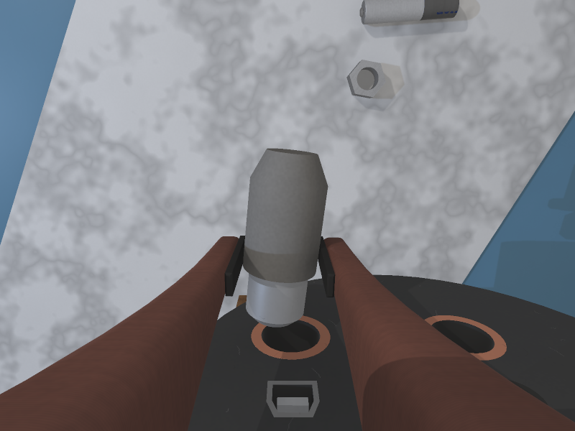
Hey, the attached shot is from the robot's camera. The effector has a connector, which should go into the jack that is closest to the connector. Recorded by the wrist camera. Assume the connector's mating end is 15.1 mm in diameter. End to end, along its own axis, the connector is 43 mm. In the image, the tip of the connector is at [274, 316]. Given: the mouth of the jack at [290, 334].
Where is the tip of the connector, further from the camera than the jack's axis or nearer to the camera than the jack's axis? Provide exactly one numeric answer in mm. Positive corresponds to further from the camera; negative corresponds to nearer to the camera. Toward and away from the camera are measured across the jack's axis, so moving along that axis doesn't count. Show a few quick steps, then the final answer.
Tip at [274, 316], jack at [290, 334]
Gap along the axis ≈ 5.4 mm
Pushed straight in, it lands at [273, 334]
Its miss has a component of 0.2 px further from the camera
Scale that way ≈ 2.13 px/mm
Offset = 0.2 / 2.13 = 0.1 mm
=> 0.1
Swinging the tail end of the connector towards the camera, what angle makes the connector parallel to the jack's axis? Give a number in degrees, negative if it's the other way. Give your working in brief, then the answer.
Tip at [274, 316]
30 mm back along its center line: [286, 205]
If it were straight, that would be at [274, 204]
The difference has a component of 0.2 px nearer to the camera
At about 0.9 px/mm, that's 0.2 / 0.9 = 0.2 mm
Its tail end leans asin(0.2 / 30) = 0° that way
=> 0
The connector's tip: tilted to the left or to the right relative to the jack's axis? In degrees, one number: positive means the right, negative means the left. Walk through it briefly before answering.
Tip at [274, 316]
30 mm back along its center line: [286, 205]
If it were straight, that would be at [274, 204]
The difference has a component of 12.0 px to the right
At about 4.14 px/mm, that's 12.0 / 4.14 = 2.9 mm
Its tail end leans asin(2.9 / 30) = 6° that way, so its tip points to the left
=> -6
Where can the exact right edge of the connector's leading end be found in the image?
[293, 317]
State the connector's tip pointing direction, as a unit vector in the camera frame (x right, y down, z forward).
[-0.11, 0.96, 0.25]
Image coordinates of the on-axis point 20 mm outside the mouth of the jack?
[291, 264]
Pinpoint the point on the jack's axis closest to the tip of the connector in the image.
[291, 316]
